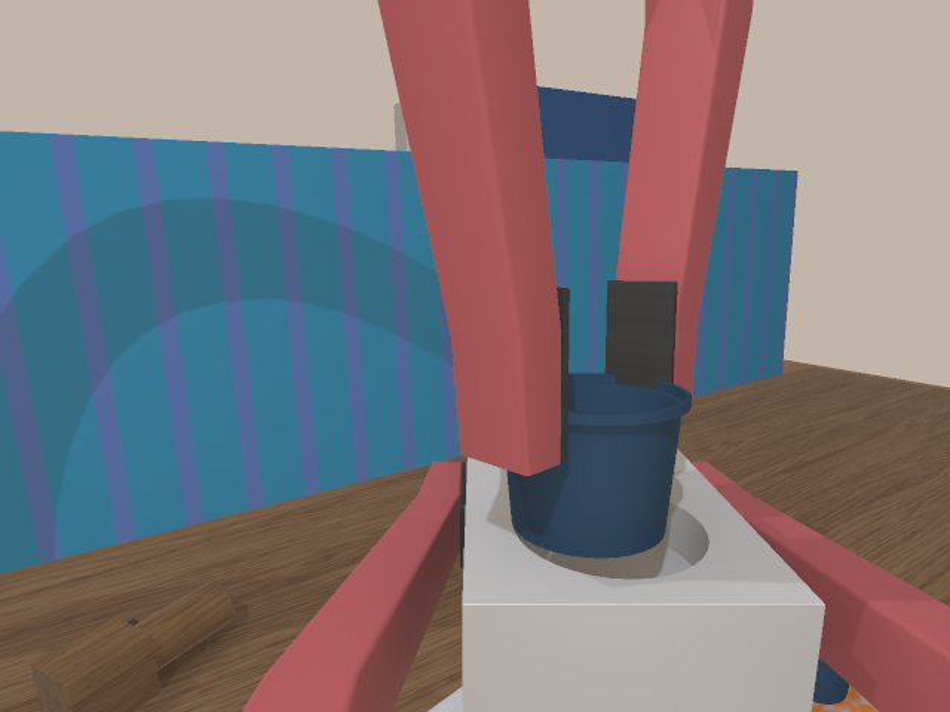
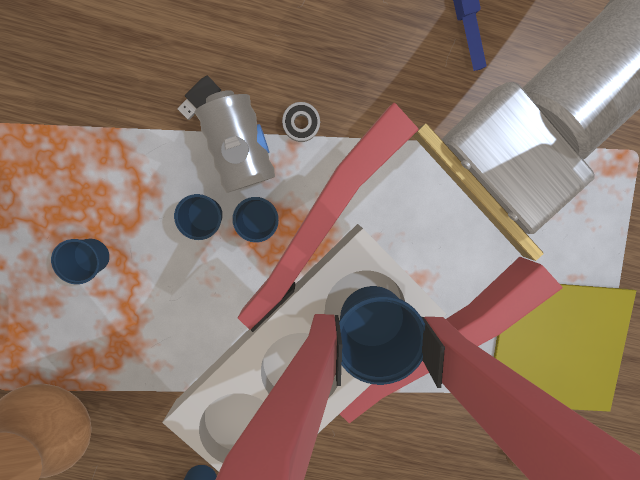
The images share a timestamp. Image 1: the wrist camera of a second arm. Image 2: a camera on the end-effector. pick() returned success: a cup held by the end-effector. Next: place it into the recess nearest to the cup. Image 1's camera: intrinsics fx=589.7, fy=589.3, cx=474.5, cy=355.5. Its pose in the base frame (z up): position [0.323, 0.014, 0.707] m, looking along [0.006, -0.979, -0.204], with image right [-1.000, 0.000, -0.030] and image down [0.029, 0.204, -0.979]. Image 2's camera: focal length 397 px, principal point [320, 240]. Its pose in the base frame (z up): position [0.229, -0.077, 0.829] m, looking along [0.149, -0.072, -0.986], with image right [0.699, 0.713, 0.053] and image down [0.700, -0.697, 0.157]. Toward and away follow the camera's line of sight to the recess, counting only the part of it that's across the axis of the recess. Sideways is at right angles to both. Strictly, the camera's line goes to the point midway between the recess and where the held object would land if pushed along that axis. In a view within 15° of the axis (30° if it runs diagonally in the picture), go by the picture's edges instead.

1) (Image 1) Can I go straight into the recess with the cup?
No. Tilt the cup's back end 3 degrees closer to the camera, pivoting on its leading end. Shift the cup 4 mm right. Then slide it straight in.
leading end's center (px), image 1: [586, 521]
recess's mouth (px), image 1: [607, 525]
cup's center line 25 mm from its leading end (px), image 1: [588, 403]
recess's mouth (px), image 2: [365, 310]
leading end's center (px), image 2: [372, 316]
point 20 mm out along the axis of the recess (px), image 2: [372, 325]
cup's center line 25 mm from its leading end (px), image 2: [380, 339]
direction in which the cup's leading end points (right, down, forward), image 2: [0.00, -0.18, 0.98]
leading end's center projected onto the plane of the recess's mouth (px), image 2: [372, 316]
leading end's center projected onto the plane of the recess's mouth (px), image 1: [586, 525]
